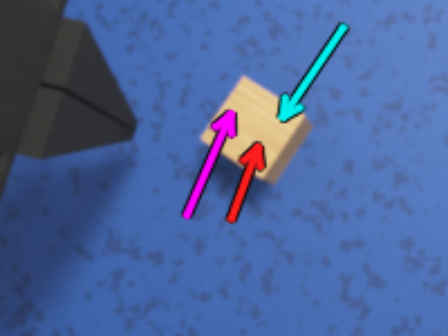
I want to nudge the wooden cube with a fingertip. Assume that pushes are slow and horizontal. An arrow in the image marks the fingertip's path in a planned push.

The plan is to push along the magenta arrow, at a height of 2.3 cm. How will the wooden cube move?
It slides, and turns clockwise by about 45° (seen from above).
